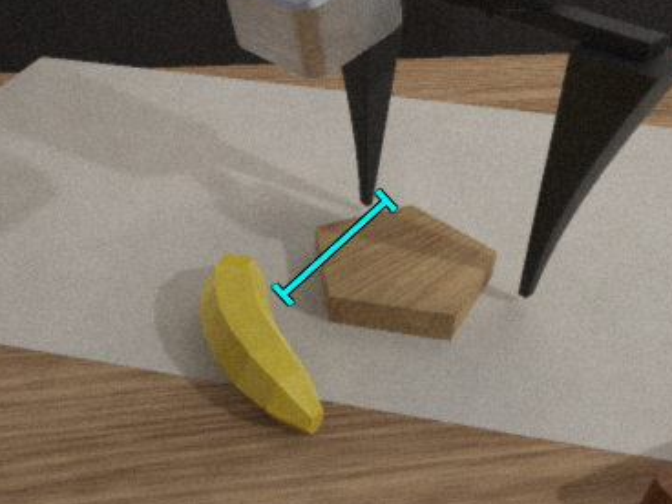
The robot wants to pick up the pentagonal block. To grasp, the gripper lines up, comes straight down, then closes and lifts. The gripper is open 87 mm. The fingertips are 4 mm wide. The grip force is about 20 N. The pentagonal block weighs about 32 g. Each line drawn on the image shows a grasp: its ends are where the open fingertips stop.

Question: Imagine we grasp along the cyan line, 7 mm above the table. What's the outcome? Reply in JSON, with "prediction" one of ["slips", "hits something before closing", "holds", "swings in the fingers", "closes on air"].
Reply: {"prediction": "slips"}
